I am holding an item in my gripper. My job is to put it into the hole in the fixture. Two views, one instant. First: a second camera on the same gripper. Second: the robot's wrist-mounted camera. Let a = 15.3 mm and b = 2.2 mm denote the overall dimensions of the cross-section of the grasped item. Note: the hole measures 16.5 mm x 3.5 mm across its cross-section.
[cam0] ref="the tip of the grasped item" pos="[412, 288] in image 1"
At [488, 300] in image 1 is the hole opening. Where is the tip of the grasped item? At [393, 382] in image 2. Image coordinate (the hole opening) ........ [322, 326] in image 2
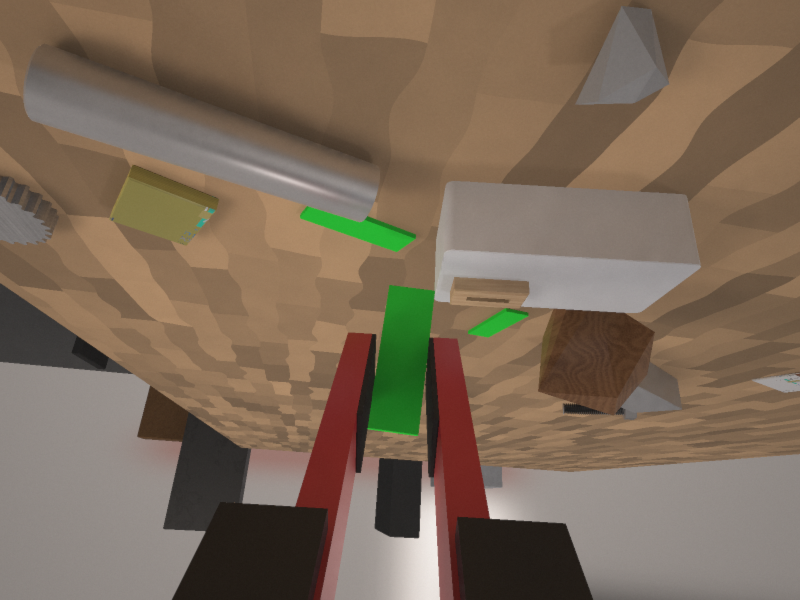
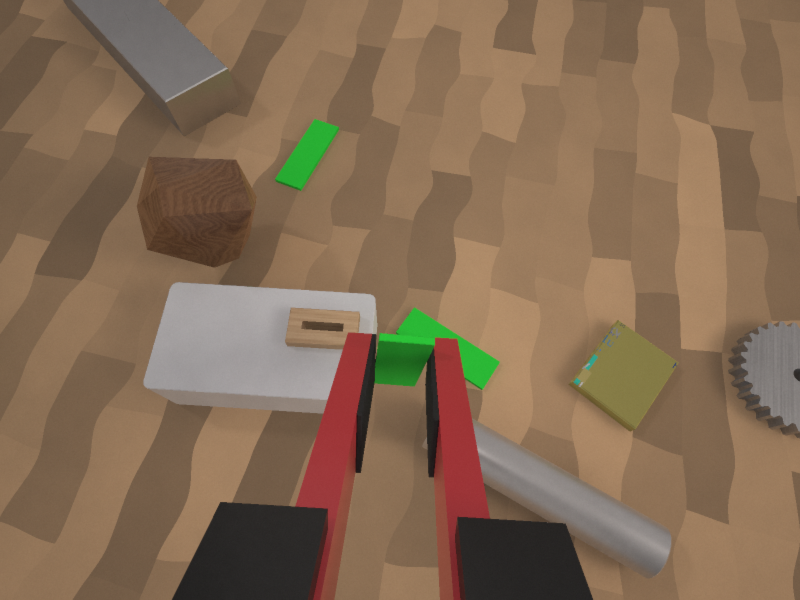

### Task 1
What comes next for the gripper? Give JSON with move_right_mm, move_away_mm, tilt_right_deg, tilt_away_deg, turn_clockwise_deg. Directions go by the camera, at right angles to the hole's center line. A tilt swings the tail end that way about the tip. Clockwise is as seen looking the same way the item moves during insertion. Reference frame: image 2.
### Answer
{"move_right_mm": -21.7, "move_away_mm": 30.2, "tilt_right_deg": -4, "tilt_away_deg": 1, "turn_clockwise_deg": 0}
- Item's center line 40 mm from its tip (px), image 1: [395, 408]
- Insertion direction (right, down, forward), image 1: [0.06, -0.92, 0.38]
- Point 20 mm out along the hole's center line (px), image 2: [315, 306]
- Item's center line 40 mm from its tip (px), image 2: [404, 347]
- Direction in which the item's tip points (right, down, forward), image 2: [-0.09, 0.41, 0.91]
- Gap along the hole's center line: 7.1 mm
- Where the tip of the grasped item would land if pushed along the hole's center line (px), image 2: [393, 386]
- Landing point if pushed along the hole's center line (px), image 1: [413, 269]
